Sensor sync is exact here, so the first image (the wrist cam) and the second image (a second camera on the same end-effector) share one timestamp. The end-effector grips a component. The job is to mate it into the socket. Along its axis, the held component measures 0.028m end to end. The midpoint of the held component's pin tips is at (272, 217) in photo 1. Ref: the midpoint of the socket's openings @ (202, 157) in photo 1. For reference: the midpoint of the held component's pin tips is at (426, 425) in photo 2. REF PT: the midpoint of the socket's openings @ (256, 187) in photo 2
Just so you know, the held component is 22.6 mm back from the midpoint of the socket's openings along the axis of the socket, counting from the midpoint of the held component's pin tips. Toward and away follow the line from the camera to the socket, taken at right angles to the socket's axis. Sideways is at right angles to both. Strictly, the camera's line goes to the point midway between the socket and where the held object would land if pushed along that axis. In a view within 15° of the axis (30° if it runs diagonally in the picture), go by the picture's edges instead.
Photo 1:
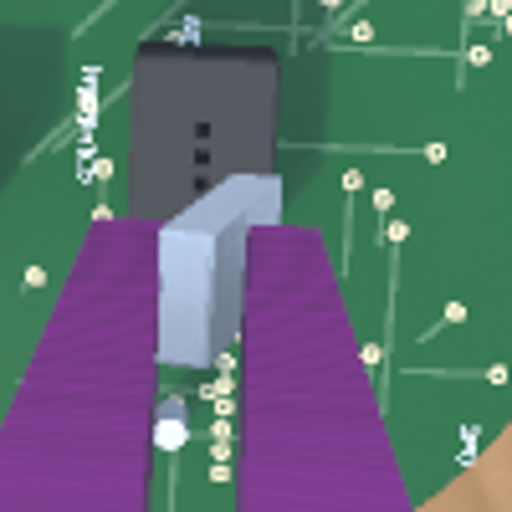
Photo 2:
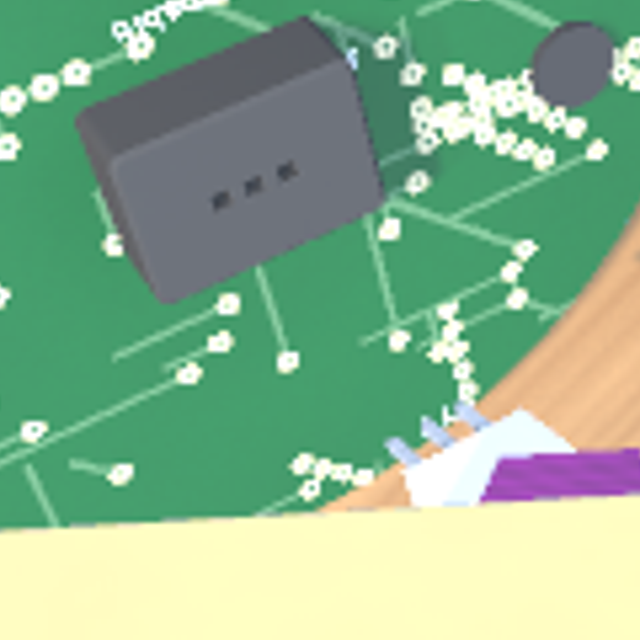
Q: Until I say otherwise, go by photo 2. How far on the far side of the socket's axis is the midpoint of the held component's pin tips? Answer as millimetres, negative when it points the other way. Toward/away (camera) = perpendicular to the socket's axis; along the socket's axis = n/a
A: +5.7

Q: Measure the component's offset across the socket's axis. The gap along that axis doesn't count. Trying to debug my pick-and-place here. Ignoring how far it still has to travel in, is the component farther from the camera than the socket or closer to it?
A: Farther

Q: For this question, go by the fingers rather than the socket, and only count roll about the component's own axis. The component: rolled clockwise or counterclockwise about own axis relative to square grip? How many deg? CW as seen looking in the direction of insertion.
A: 0 deg

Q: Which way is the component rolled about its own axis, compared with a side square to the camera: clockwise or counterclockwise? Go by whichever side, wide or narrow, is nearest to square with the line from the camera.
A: Clockwise

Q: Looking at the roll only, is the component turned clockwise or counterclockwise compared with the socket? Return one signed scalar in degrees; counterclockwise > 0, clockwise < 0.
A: 0

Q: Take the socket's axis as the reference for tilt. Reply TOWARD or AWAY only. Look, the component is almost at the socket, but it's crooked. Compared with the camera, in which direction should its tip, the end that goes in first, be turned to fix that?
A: TOWARD

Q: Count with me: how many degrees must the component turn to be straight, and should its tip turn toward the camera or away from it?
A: 12 degrees, toward the camera.
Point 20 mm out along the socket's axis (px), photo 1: (198, 213)
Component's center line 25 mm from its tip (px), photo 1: (193, 291)
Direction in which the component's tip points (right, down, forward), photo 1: [0.24, -0.21, 0.95]
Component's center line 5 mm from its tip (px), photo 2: (461, 455)
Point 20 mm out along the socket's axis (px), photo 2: (381, 343)
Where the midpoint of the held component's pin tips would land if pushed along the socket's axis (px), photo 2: (284, 246)
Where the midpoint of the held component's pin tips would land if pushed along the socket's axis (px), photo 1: (266, 152)

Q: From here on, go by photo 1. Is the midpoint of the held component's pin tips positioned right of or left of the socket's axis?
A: Right
